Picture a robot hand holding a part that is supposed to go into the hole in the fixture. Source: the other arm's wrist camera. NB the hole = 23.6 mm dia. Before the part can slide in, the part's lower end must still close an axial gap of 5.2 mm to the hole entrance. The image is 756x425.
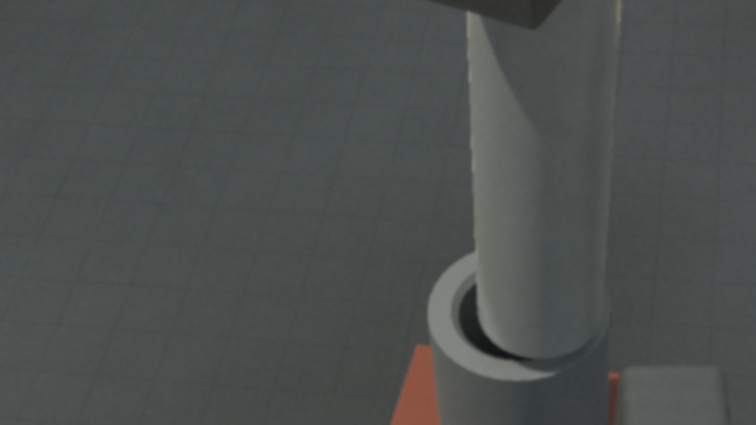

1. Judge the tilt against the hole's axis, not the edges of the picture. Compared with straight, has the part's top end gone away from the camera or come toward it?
Toward
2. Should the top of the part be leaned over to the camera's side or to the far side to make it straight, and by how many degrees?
To the far side, 2 degrees.
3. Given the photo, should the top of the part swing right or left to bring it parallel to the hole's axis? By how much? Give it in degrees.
Left, 1°
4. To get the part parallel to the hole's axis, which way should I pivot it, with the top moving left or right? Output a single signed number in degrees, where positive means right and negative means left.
-1
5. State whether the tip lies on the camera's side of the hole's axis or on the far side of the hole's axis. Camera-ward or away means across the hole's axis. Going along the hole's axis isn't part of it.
Camera's side
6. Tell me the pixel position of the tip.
(540, 308)
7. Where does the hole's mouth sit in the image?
(519, 308)
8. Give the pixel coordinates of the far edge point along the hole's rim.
(517, 263)
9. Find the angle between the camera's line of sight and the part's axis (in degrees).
39°
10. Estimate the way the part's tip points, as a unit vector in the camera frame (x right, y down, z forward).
[0.01, 0.66, 0.75]
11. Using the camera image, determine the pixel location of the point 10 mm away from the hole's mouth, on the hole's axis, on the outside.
(517, 273)
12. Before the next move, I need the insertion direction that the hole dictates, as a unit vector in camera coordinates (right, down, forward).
[0.04, 0.68, 0.73]
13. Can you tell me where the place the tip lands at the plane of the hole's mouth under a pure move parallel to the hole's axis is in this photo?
(540, 326)
